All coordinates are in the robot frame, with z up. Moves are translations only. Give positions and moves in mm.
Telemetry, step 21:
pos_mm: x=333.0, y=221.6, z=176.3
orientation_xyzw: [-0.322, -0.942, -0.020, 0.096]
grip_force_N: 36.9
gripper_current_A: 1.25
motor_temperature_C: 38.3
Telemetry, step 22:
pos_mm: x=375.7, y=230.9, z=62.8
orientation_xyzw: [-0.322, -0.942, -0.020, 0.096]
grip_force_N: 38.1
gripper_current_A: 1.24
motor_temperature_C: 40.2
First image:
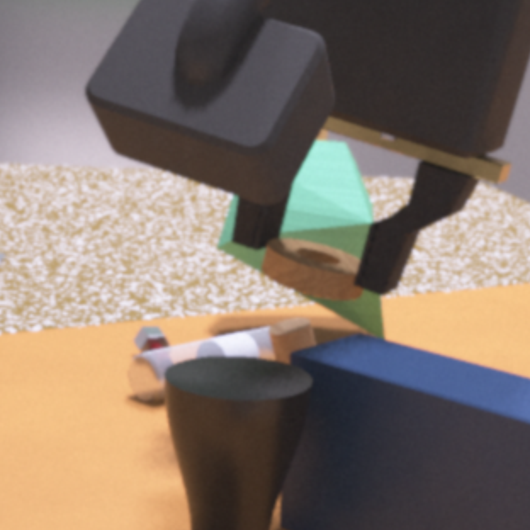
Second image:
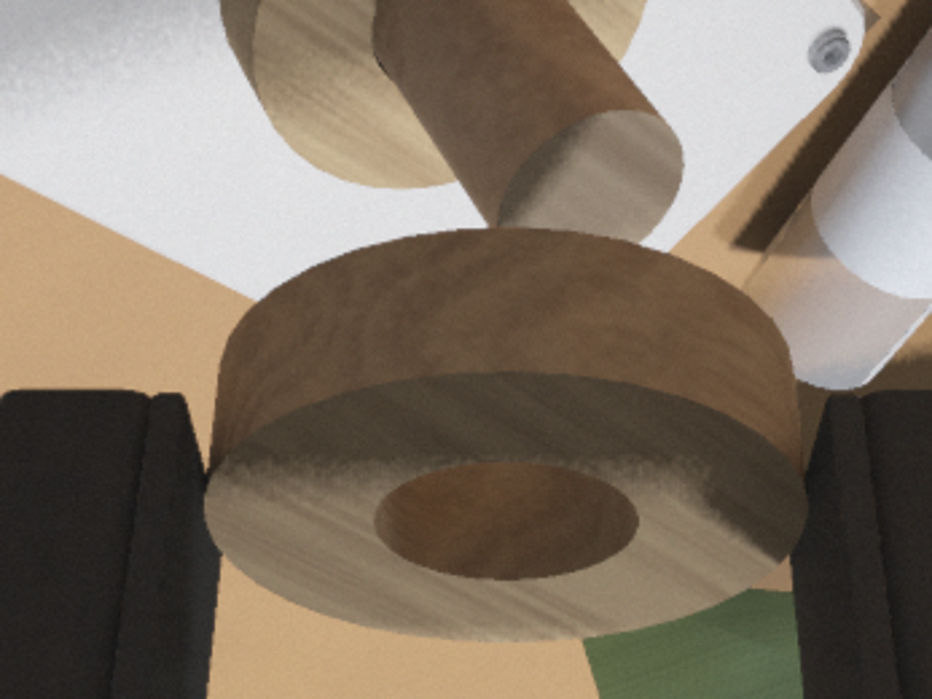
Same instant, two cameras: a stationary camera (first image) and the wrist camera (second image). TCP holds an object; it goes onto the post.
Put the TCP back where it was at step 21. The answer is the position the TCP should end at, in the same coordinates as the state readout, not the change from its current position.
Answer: x=333.0, y=221.6, z=176.3

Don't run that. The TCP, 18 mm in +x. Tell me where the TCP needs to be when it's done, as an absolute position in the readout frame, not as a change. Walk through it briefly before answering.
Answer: Now at x=375.7, y=230.9, z=62.8
Move by x=18.0, y=0.0, z=0.0
x: 375.7 + 18.0 = 393.7
y: 230.9 + 0.0 = 230.9
z: 62.8 + 0.0 = 62.8
=> x=393.7, y=230.9, z=62.8
